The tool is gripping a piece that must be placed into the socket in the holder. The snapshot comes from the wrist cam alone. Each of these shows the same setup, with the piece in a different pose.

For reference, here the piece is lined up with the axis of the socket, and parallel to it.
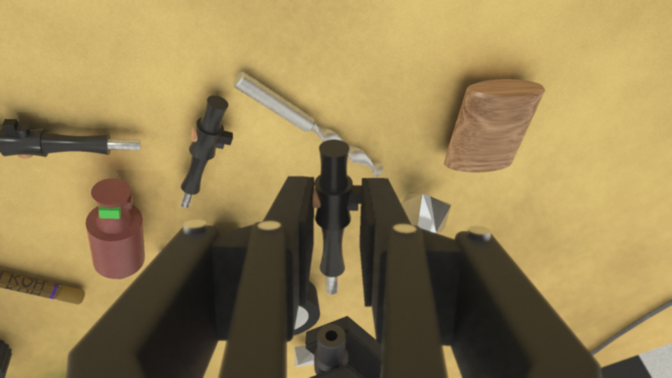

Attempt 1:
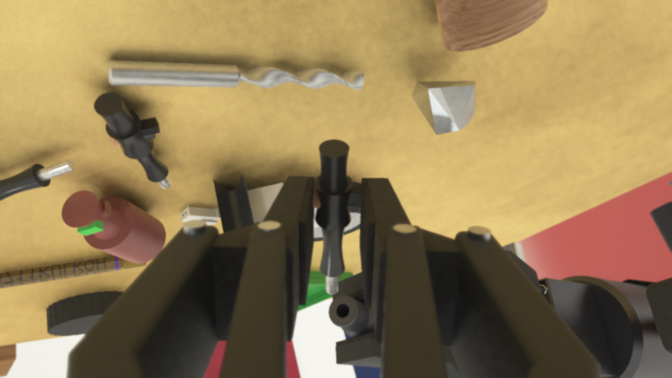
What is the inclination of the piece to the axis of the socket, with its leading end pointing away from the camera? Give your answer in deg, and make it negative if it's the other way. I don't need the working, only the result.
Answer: +6
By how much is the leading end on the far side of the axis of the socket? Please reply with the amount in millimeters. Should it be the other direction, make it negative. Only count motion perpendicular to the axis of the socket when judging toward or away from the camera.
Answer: +6.5
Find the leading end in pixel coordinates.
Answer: (332, 289)

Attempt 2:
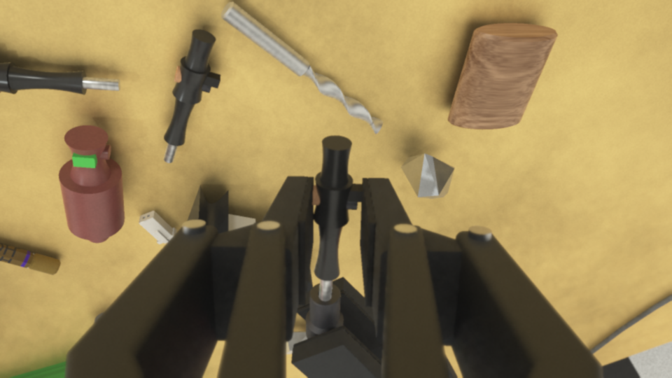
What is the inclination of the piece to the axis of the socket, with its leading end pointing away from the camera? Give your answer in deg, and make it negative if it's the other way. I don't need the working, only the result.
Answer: -4
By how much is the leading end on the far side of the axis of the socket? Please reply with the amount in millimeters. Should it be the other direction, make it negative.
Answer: -2.9
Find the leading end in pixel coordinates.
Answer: (325, 296)

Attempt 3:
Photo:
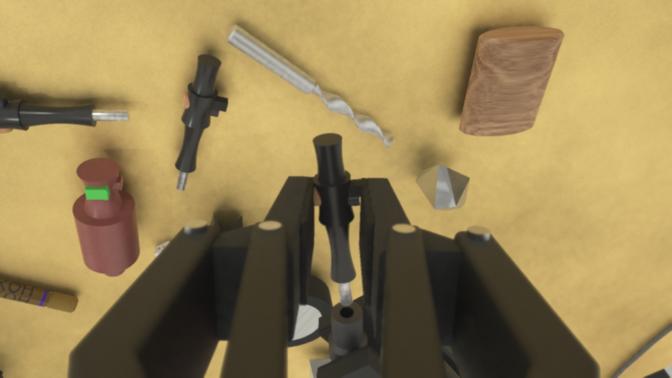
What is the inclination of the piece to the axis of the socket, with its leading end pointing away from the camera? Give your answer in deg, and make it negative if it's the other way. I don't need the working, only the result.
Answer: -5
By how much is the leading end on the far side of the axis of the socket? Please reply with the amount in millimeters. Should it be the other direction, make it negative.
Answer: +1.8
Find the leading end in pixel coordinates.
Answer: (346, 301)

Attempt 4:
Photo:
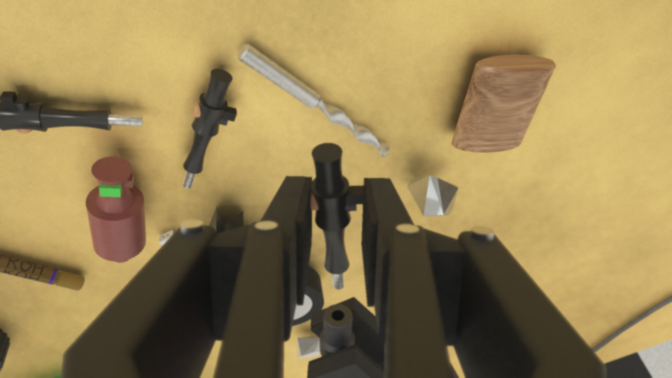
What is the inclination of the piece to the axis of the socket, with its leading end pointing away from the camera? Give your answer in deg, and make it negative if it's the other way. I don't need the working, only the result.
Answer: +4
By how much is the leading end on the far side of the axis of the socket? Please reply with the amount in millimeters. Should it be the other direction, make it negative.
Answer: +0.1
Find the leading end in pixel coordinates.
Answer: (338, 284)

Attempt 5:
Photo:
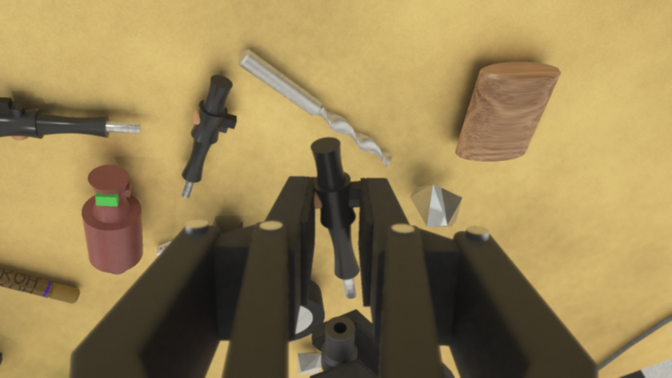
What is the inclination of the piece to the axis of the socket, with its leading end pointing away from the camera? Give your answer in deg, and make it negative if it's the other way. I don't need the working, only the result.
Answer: -1
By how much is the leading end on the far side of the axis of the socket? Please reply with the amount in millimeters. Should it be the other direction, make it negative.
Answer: +1.7
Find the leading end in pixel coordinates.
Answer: (351, 294)

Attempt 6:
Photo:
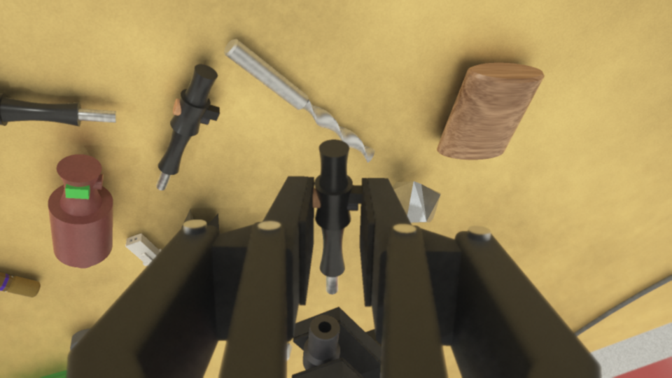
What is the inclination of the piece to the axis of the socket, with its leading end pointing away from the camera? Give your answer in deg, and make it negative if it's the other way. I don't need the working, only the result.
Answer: +1
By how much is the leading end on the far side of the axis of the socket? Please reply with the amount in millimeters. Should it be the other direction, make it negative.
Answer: +5.3
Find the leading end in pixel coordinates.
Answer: (332, 289)

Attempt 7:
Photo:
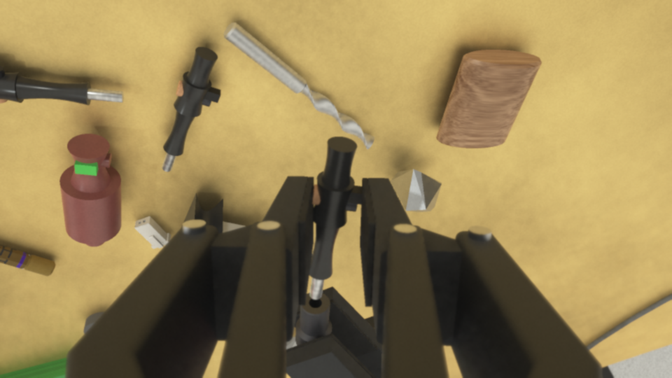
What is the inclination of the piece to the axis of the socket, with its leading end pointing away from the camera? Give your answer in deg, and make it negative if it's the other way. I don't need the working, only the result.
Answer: -3
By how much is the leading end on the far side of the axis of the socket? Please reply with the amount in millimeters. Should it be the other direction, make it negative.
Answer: -5.7
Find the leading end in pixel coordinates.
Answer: (315, 295)
